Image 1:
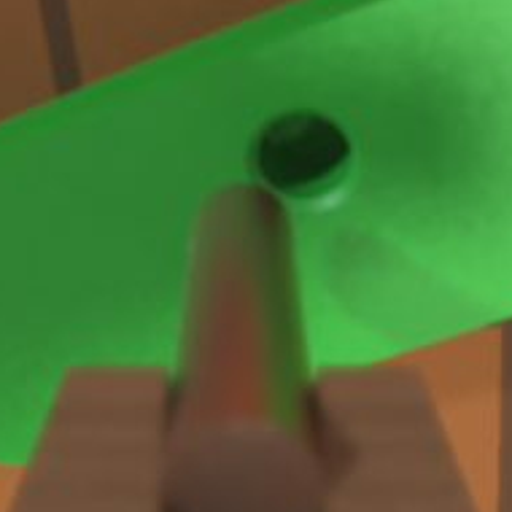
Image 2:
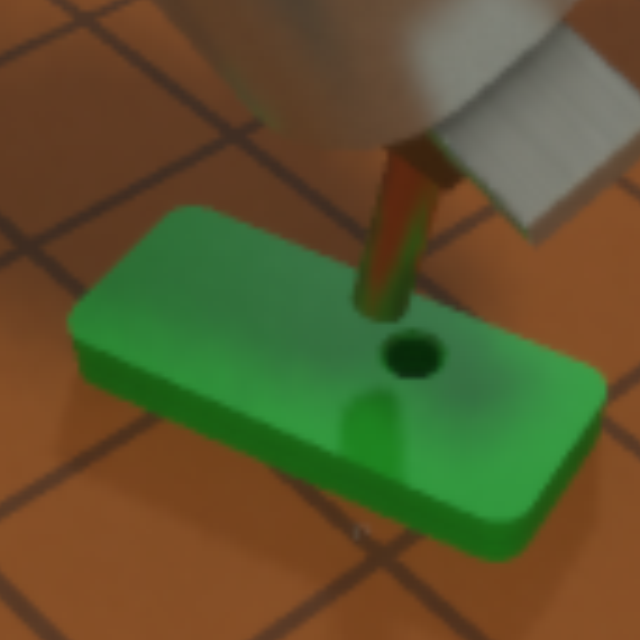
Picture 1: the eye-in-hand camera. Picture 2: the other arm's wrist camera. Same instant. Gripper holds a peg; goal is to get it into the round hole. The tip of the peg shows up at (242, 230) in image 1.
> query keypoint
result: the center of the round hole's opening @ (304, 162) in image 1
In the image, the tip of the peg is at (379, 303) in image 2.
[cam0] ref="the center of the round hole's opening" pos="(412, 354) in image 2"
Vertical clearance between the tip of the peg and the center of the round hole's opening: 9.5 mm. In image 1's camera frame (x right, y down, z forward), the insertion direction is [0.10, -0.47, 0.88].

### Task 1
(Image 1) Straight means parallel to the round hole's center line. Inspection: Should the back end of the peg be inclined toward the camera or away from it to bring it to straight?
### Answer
The back end should be inclined 12° away from the camera.
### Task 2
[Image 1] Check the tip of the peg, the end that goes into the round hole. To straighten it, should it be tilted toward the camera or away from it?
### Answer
Toward the camera
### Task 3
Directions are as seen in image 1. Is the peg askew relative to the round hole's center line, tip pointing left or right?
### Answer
left
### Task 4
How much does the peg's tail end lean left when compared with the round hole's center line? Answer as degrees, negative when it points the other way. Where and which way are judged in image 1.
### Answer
-4
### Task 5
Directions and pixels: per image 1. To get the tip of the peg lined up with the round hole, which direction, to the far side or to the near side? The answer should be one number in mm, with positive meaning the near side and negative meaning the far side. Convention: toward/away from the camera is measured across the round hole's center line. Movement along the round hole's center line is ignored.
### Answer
3.7
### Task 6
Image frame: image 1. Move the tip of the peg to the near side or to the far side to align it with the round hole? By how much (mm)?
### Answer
near side, 3.7 mm
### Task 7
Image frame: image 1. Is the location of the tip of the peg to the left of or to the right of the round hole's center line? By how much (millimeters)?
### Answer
left, 5.1 mm
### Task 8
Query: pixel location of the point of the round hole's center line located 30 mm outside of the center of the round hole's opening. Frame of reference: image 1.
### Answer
(286, 327)
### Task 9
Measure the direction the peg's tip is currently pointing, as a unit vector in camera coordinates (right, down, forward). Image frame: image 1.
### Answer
[0.00, -0.28, 0.96]
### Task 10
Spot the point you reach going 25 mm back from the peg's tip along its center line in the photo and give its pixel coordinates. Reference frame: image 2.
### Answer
(411, 185)
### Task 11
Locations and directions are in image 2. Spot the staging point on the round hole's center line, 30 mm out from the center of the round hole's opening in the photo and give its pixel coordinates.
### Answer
(413, 220)
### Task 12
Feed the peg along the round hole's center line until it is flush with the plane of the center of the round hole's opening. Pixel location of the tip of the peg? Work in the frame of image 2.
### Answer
(380, 342)
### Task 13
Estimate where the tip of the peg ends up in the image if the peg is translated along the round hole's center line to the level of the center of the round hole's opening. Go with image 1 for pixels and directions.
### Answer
(251, 185)
